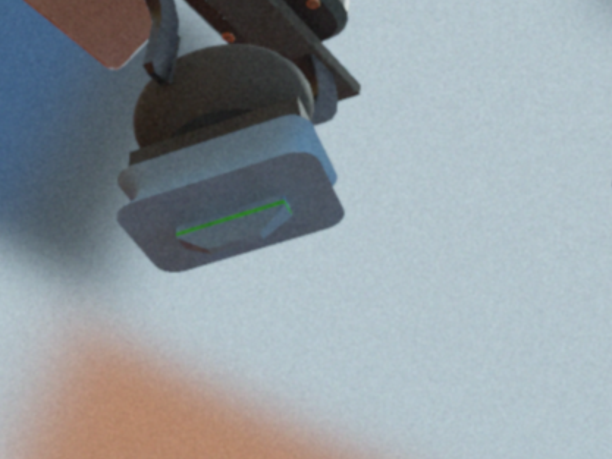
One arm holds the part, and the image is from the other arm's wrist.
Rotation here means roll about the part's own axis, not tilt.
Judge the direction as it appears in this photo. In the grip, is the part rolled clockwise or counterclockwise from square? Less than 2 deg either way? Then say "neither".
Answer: clockwise
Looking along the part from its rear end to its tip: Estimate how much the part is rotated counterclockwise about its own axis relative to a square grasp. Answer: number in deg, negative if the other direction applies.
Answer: 15
